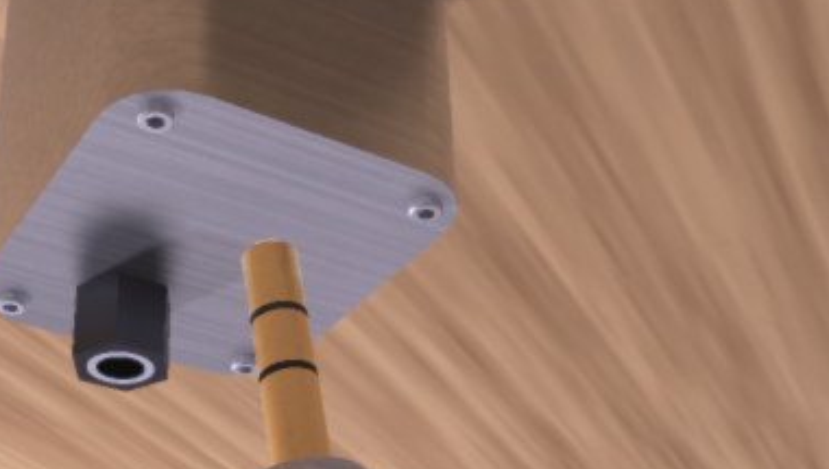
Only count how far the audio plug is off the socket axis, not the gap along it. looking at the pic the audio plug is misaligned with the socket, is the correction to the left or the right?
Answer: to the left
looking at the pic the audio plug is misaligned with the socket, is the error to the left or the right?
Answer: to the right
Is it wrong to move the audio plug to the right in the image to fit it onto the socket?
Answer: Yes
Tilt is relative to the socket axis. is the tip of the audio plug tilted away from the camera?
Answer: yes
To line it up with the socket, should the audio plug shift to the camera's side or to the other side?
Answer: the other side
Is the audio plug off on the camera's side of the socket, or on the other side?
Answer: the camera's side
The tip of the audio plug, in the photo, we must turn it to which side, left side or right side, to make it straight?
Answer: right
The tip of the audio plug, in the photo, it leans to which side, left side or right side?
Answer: left
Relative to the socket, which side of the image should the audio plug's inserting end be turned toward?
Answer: Right
